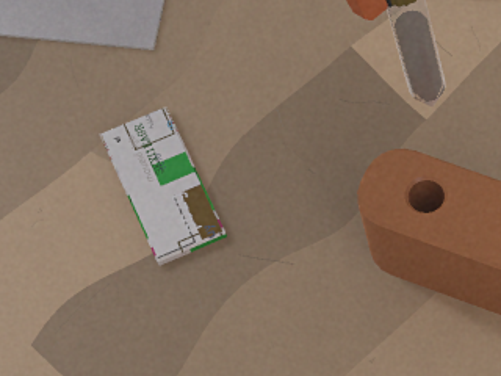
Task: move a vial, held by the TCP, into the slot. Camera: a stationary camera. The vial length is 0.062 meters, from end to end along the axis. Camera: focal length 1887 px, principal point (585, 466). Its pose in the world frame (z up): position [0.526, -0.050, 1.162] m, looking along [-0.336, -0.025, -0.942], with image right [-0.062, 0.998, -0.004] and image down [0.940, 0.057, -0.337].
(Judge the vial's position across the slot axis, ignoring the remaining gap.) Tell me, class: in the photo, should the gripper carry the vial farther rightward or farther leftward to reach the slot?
It should carry it farther leftward.

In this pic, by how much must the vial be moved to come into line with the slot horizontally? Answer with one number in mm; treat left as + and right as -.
+5.2 mm
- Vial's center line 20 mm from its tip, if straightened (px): (424, 58)

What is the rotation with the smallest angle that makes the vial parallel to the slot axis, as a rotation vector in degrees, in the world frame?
[-3, -1, 0]

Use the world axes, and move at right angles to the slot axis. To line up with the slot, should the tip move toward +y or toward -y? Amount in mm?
4.2 mm -y
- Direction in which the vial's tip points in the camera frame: [0.05, 0.33, 0.94]
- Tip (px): (431, 102)
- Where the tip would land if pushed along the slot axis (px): (443, 179)
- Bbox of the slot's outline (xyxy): [407, 178, 444, 211]
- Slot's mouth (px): (426, 194)

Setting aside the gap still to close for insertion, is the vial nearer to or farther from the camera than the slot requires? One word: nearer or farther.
farther

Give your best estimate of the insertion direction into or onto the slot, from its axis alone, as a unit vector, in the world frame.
[0.00, 0.00, -1.00]

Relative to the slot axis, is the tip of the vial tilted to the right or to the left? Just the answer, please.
Right

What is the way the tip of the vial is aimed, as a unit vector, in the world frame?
[-0.01, 0.05, -1.00]

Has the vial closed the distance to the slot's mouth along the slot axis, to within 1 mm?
No
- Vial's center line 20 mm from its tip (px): (420, 58)
